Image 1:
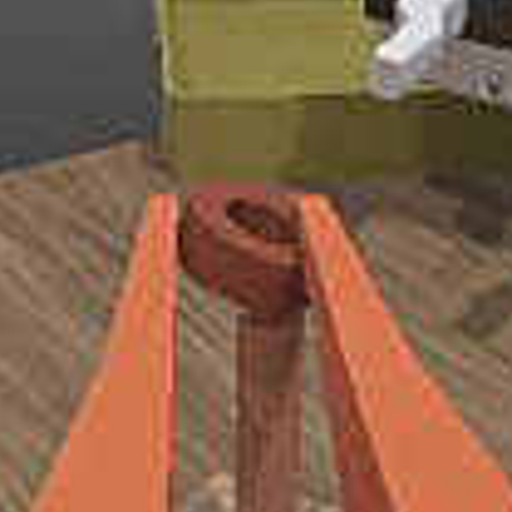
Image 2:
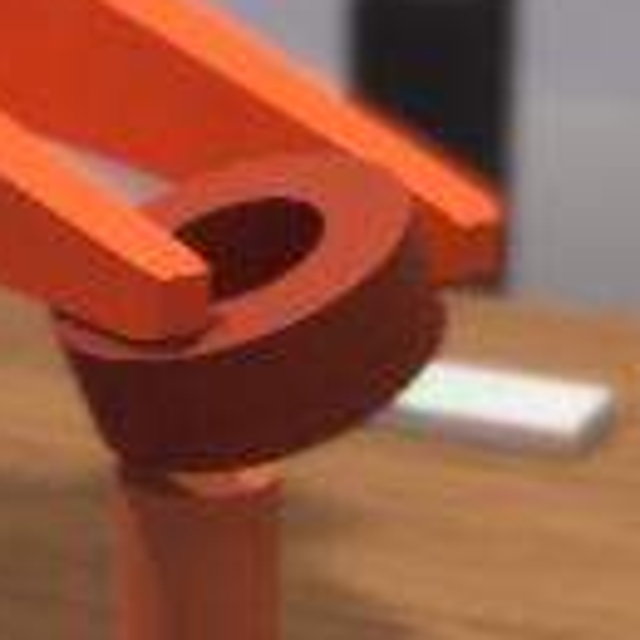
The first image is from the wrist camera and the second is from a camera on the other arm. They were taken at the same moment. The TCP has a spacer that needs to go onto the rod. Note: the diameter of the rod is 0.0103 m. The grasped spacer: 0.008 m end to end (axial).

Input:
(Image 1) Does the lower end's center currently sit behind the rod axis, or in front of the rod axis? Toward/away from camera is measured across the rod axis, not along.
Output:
behind
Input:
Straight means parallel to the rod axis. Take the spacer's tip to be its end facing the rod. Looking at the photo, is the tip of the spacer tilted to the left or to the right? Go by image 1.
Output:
To the left.
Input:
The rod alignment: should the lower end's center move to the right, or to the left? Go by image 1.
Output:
right
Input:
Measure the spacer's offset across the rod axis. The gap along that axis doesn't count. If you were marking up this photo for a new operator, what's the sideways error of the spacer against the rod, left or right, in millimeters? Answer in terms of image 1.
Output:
Left, 4.5 mm
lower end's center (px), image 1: (241, 269)
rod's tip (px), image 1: (271, 309)
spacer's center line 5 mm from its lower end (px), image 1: (255, 241)
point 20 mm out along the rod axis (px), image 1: (275, 187)
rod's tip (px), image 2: (199, 466)
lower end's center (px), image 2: (271, 364)
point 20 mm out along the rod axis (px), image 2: (197, 149)
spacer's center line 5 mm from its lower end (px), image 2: (245, 297)
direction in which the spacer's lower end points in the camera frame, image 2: [0.27, 0.82, 0.50]
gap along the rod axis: 6.1 mm
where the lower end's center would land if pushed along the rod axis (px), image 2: (270, 458)
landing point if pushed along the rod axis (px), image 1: (241, 305)
